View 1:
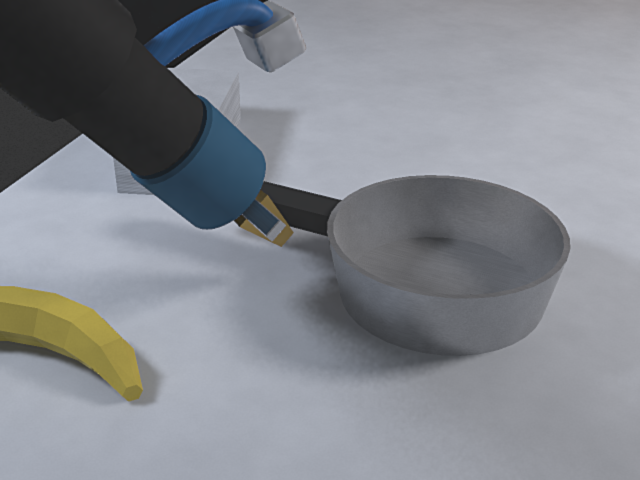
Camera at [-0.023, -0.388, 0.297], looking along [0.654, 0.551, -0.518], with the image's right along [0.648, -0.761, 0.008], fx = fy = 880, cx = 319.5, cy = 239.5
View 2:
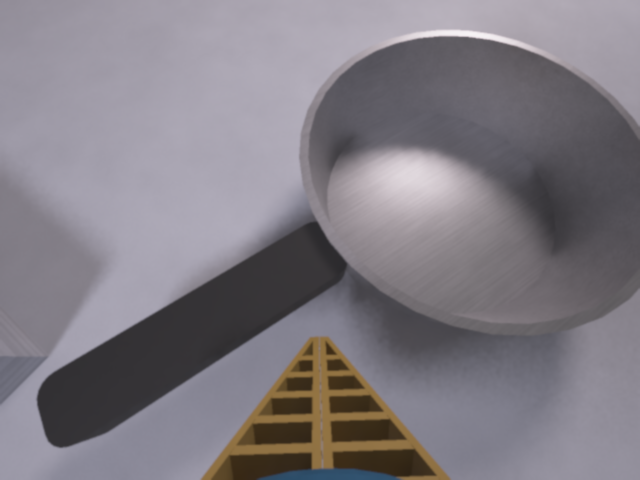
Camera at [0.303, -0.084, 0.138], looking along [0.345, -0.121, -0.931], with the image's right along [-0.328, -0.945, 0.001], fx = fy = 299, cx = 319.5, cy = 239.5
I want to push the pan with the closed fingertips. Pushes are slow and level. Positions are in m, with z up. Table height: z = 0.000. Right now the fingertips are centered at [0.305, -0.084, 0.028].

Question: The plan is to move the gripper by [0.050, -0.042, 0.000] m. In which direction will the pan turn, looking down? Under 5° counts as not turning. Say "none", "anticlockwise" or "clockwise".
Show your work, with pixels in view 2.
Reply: The push goes from [319, 350] to [374, 194].
In view 2, it goes mostly up.
The center of mass is at [435, 195]. Projected to the push's height, it's at [446, 180].
The push's line passes left of the center of mass.
Pushing up, left of the center of mass, turns it clockwise.
Answer: clockwise
